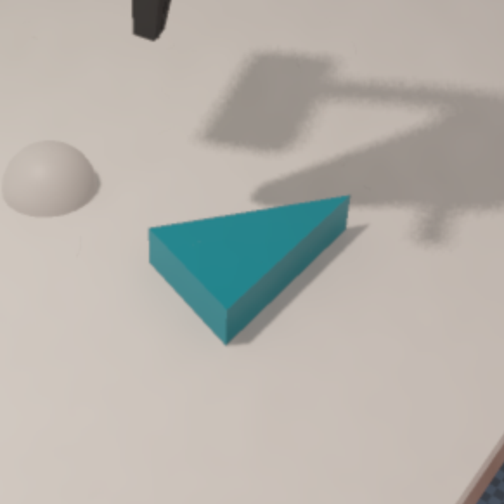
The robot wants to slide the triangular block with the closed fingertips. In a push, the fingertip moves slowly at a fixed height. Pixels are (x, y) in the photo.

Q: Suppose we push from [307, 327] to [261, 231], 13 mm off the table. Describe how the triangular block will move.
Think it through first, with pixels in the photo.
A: In the photo, it goes mostly up.
The center of mass is at [243, 259].
The push's line passes right of the center of mass.
Pushing up, right of the center of mass, turns it counterclockwise.
Answer: It slides, and turns counterclockwise by about 35° (seen from above).
